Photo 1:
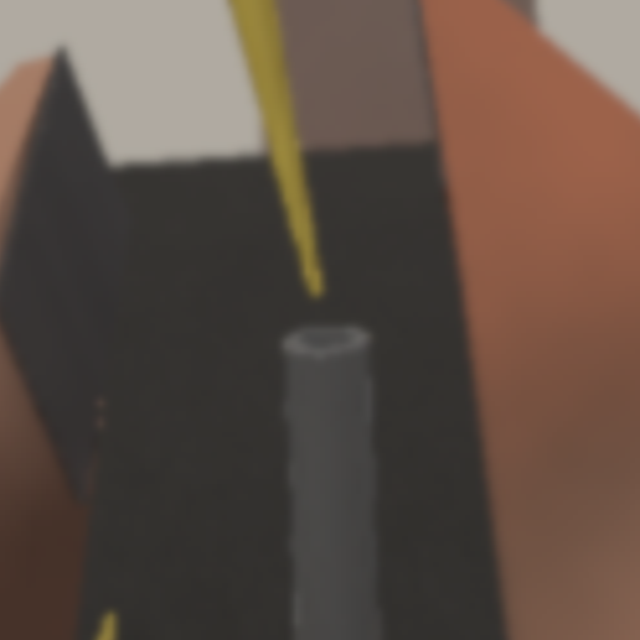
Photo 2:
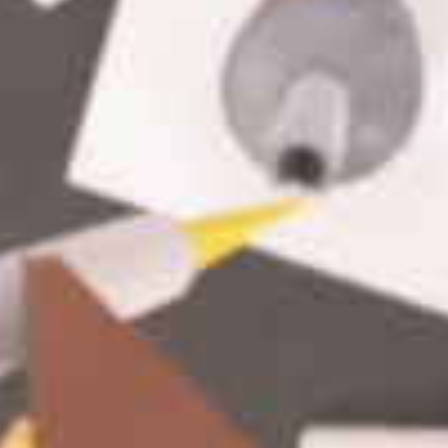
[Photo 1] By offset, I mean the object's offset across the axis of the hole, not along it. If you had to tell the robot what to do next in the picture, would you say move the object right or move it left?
I'd say move it right.

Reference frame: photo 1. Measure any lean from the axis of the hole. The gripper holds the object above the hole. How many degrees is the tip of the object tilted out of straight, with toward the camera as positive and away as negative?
+15.1°

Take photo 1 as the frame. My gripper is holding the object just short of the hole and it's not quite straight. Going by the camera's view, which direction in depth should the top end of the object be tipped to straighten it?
Toward the camera

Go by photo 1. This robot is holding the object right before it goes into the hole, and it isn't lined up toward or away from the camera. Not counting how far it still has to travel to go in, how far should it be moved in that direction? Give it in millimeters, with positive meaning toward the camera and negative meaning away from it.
-3 mm

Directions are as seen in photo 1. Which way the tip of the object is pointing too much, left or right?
It points too much to the right.
